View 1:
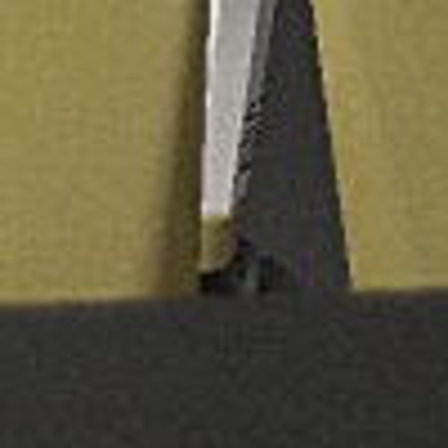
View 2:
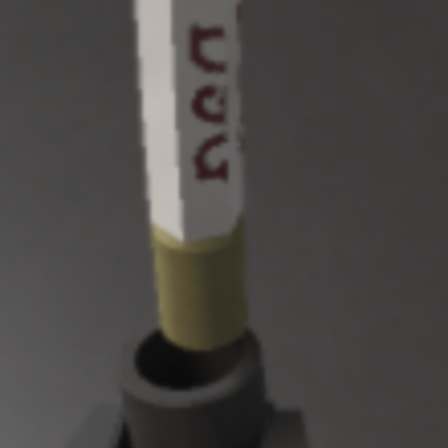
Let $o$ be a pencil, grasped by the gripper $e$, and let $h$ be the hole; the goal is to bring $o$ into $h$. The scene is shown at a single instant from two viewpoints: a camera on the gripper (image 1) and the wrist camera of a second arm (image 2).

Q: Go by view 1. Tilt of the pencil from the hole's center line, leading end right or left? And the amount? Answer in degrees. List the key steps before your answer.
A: Leading end at [205, 244]
30 mm back along its center line: [223, 109]
If it were straight, that would be at [201, 108]
The difference has a component of 21.6 px right
At about 8.18 px/mm, that's 21.6 / 8.18 = 2.6 mm
Its tail end leans asin(2.6 / 30) = 5° that way, so its leading end points left
Answer: 5° left

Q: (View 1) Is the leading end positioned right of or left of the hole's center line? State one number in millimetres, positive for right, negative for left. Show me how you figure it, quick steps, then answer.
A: Leading end at [205, 244], hole at [206, 269]
Gap along the axis ≈ 1.4 mm
Pushed straight in, it lands at [205, 250]
Its miss has a component of 0.2 px left
Scale that way ≈ 7.43 px/mm
Offset = 0.2 / 7.43 = 0.0 mm
Answer: 0.0

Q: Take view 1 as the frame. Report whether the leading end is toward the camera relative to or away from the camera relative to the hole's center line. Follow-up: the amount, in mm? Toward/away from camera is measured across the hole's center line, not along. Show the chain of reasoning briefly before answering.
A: View 1: leading end at [205, 244], hole at [206, 269]
View 2: leading end at [205, 328], hole at [187, 354]
Let g be the gap along the axis, d the offset away from view 1's camera, and s the offset to the right in view 1
s ≈ 0.0 mm
In view 1 it looks 3.1 mm out along the axis: 0.5 g + 0.87 d = 3.1
In view 2 it looks 2.2 mm out along the axis: 0.78 g + 0.41 d - 0.47 s = 2.2
Solving: g = 1.4 mm, d = 2.8 mm
Answer: 2.8 mm away

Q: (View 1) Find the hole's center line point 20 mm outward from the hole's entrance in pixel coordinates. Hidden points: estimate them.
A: [203, 183]

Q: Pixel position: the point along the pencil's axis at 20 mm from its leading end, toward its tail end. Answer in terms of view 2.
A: [194, 154]

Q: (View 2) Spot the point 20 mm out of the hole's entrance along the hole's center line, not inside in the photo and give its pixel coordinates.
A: [160, 175]

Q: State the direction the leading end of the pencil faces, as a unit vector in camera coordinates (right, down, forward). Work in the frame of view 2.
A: [-0.11, 0.78, 0.62]

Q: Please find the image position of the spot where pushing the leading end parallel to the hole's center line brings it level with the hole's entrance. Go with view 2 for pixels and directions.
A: [206, 339]
